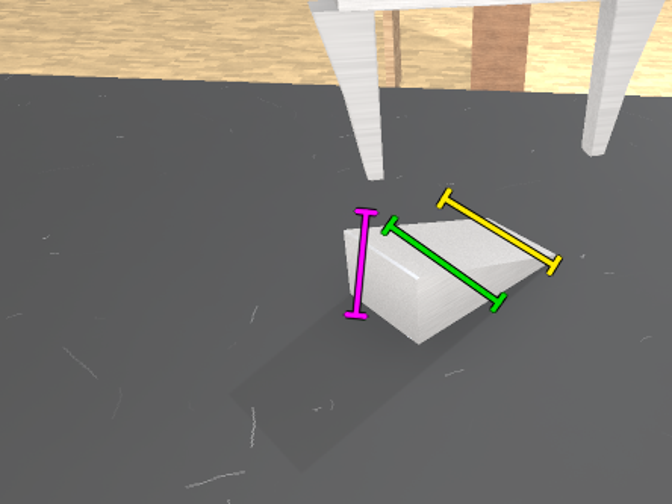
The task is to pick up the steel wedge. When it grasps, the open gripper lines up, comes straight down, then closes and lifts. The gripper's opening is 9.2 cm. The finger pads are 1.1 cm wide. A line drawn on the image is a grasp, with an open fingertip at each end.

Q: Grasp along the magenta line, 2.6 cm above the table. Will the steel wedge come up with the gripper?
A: No
